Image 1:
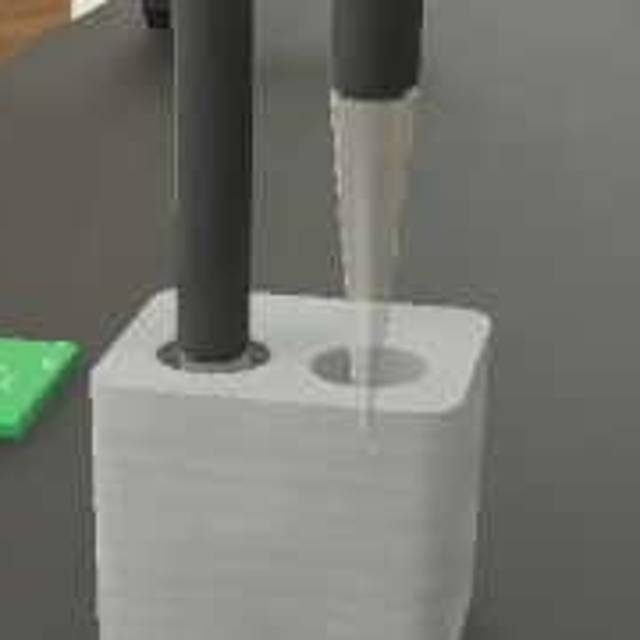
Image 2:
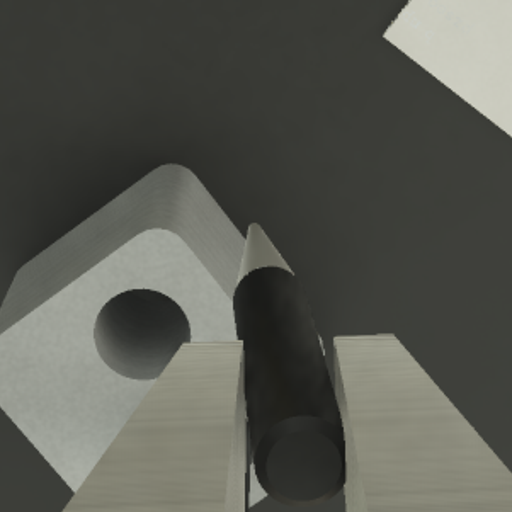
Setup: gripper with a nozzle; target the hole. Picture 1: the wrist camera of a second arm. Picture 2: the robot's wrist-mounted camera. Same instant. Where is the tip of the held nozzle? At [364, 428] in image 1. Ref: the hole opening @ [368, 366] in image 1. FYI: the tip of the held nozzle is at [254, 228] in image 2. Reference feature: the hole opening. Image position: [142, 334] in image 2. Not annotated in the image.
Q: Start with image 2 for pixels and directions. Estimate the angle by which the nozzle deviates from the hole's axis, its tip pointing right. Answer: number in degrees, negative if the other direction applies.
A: -2.9
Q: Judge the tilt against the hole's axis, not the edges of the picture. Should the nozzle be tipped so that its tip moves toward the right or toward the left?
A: Its tip should move toward the right.
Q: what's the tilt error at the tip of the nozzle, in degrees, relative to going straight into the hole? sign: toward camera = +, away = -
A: -2.8°
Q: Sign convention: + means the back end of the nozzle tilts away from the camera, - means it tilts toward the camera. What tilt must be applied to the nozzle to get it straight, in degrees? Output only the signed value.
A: +2.8
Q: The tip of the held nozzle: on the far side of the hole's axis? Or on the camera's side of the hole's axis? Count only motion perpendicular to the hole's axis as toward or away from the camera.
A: Camera's side
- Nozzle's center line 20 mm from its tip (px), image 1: [369, 243]
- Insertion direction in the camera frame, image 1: [0.00, 0.87, 0.49]
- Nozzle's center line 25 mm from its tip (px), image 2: [264, 277]
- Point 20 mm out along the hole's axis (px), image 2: [131, 387]
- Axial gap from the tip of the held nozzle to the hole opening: 1.4 mm
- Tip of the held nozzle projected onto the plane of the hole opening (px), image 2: [254, 226]
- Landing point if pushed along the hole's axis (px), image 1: [364, 440]
